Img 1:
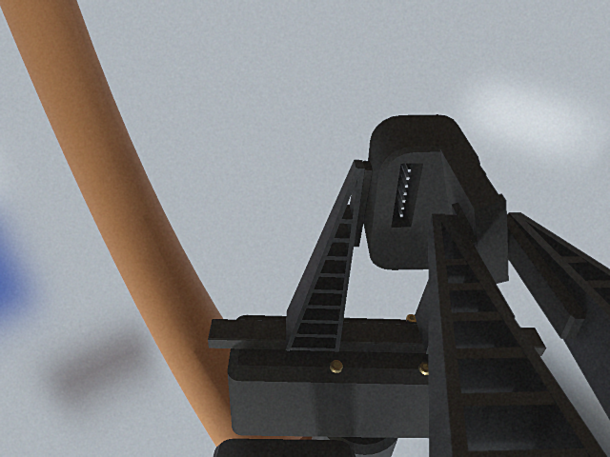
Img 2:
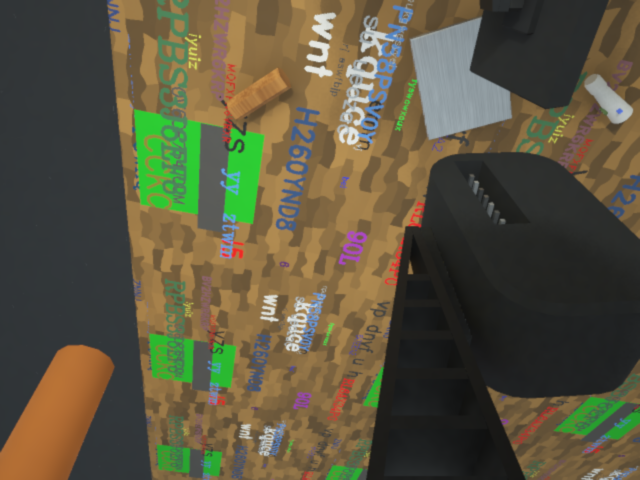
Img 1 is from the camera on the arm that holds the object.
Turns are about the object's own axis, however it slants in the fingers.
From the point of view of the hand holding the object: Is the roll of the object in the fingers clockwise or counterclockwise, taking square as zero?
Counterclockwise
